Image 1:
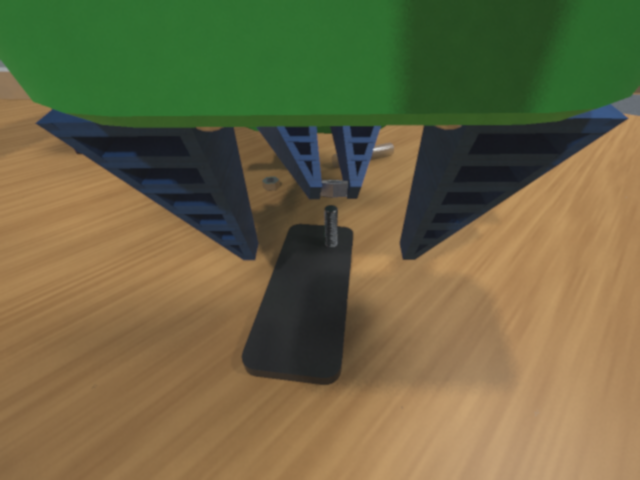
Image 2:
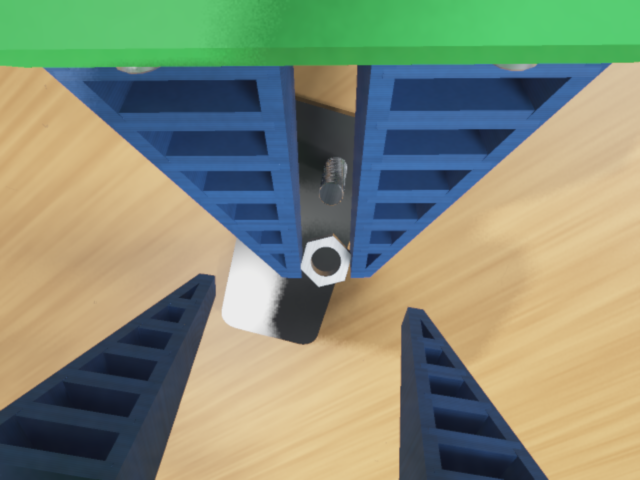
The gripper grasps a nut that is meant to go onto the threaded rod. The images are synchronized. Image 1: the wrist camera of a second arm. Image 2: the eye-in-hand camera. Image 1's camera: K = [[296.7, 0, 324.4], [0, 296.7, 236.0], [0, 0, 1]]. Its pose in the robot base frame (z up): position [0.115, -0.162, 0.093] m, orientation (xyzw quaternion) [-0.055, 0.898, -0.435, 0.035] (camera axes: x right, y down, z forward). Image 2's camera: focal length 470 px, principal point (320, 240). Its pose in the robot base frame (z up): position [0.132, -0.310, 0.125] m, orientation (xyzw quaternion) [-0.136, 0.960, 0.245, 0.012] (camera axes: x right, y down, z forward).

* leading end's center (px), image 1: (334, 195)
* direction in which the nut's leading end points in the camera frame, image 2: [0.01, -0.15, 0.99]
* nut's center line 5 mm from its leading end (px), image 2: (325, 261)
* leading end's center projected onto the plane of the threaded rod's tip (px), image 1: (334, 221)
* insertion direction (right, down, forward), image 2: [0.09, -0.47, 0.88]
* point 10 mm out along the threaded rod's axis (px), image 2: (327, 212)
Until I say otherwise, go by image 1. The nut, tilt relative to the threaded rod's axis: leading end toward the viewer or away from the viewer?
toward
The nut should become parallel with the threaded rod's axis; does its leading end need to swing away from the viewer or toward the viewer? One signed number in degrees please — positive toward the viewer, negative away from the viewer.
-20
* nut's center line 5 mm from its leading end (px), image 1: (334, 182)
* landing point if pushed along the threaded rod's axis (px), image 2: (329, 232)
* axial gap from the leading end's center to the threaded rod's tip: 12 mm
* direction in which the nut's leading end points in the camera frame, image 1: [-0.01, 0.95, 0.32]
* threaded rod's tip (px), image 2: (331, 194)
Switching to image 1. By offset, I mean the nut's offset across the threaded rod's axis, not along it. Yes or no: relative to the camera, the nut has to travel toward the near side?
No
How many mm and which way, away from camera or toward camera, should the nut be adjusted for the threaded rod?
10 mm away from the camera.
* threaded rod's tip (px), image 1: (331, 208)
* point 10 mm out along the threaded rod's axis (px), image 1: (331, 187)
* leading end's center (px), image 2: (325, 257)
